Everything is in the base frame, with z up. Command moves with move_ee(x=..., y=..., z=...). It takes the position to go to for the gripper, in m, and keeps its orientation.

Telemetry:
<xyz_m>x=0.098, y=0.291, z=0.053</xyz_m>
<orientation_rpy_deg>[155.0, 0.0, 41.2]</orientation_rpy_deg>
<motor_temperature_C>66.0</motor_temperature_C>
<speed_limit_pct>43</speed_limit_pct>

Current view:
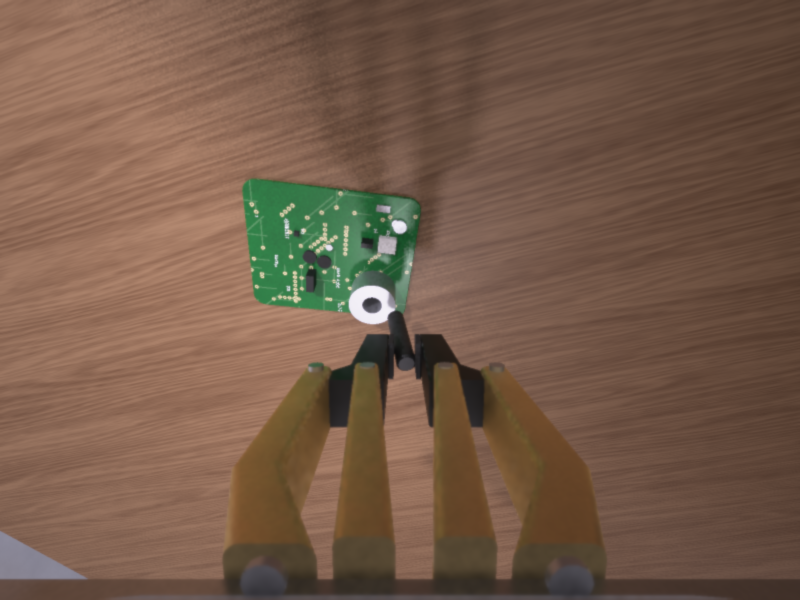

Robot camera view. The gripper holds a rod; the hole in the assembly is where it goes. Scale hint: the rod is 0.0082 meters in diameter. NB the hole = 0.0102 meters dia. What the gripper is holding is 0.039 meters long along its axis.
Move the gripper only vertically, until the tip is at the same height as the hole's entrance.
move_ee(x=0.098, y=0.291, z=0.046)
